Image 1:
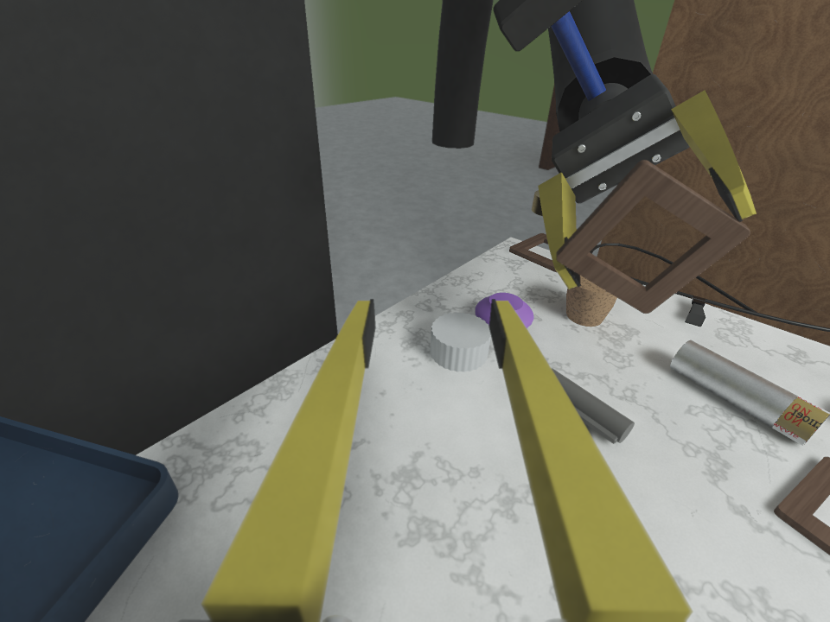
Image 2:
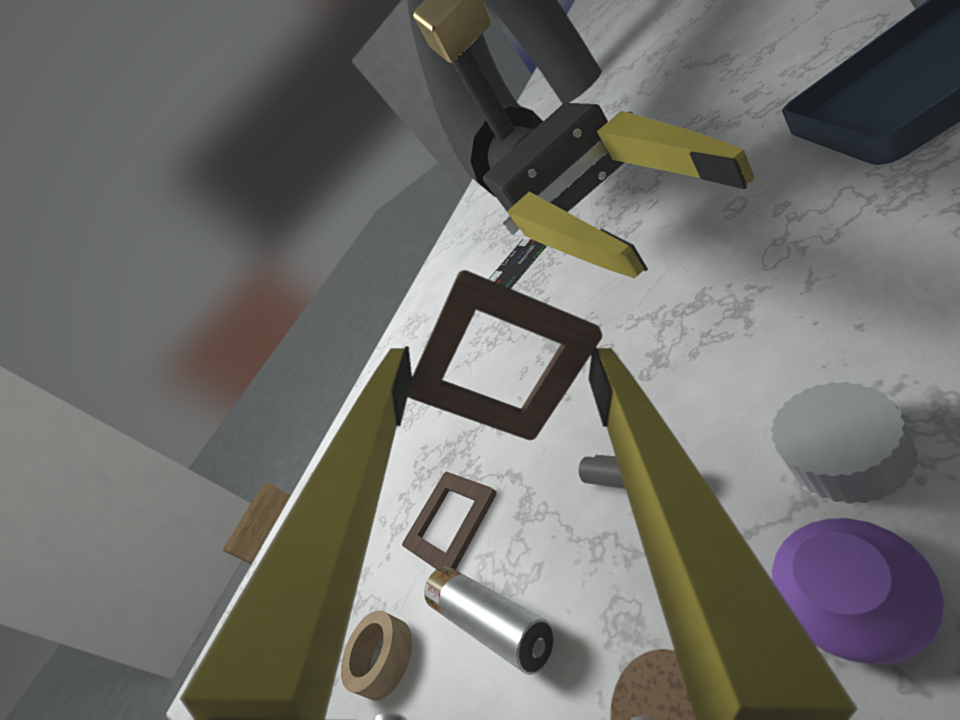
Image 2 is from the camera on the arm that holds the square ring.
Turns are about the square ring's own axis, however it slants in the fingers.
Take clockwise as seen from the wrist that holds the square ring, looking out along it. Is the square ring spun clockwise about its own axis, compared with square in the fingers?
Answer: Yes
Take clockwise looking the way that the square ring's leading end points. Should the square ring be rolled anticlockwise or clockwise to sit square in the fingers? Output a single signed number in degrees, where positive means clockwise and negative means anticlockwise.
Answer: -25
